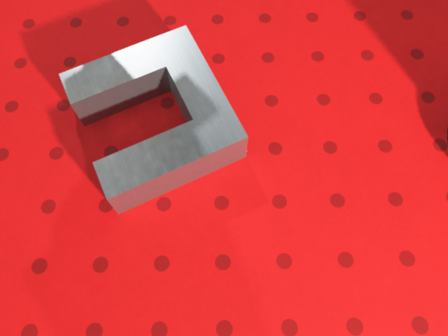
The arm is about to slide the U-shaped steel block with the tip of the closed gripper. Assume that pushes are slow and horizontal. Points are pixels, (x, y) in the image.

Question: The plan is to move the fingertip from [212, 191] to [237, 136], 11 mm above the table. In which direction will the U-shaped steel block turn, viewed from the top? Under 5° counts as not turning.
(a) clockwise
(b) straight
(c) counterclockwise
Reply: c
